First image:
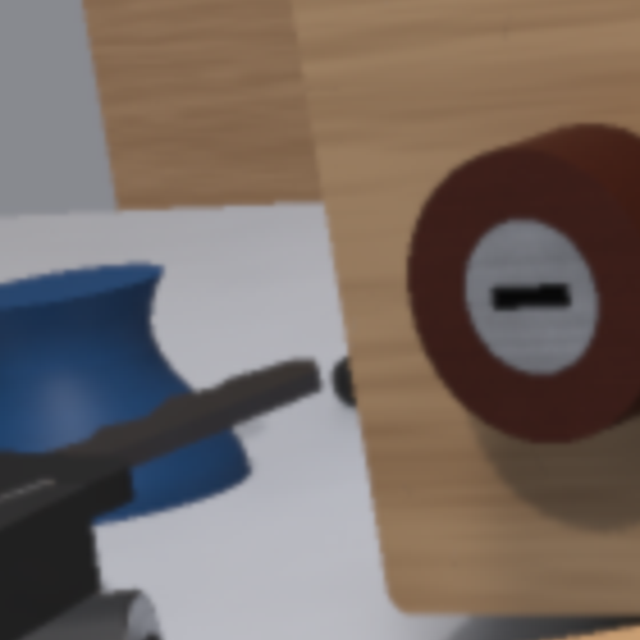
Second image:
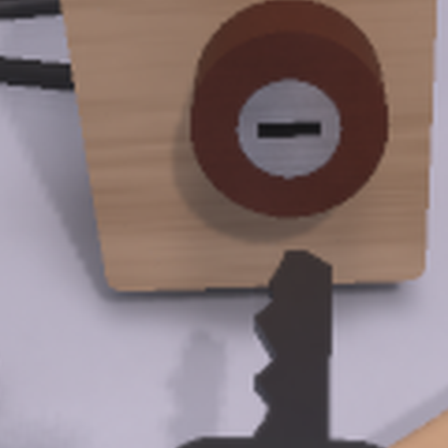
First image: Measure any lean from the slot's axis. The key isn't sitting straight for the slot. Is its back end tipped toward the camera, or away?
Away
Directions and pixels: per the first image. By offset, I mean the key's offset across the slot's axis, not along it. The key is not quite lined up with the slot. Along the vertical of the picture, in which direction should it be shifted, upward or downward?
Downward
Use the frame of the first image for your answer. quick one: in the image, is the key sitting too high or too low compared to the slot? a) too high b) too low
a
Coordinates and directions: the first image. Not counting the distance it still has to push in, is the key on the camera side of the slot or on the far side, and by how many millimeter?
On the camera side, 0.9 mm.
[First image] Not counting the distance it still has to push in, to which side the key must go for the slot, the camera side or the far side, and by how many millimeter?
To the far side, 0.9 mm.
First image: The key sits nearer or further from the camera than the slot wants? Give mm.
Nearer, 0.9 mm.
